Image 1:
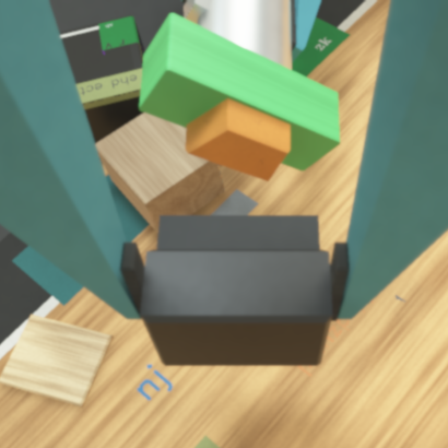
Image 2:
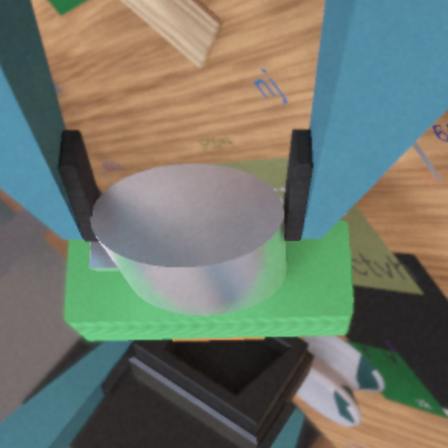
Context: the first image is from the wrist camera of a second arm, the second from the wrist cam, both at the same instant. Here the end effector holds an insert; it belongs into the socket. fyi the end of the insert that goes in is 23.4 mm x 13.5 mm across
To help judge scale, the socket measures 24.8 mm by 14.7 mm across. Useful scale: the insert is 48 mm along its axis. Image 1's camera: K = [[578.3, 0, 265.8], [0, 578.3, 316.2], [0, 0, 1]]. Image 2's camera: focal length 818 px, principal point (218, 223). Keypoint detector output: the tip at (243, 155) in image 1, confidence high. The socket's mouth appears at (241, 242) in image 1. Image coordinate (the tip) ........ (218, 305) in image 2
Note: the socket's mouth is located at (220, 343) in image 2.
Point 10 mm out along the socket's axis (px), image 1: (242, 204)
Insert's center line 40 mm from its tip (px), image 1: (246, 17)
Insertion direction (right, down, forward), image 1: [0.00, 0.90, -0.43]
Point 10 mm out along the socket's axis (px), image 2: (220, 327)
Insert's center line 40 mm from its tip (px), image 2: (193, 235)
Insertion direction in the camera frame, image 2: [0.01, 0.45, 0.89]
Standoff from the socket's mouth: 23 mm
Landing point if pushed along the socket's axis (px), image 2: (220, 345)
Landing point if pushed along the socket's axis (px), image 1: (241, 241)
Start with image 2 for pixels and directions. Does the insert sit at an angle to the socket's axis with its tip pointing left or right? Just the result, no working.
Right
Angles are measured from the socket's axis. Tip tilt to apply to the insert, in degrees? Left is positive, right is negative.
+5°
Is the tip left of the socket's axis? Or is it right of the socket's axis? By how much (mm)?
0 mm
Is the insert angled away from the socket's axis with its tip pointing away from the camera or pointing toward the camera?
Away
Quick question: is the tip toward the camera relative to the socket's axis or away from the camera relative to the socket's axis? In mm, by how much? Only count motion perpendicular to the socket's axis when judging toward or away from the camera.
0 mm
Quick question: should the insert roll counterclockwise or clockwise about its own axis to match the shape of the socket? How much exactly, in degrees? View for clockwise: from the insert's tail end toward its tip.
Clockwise, 33 degrees
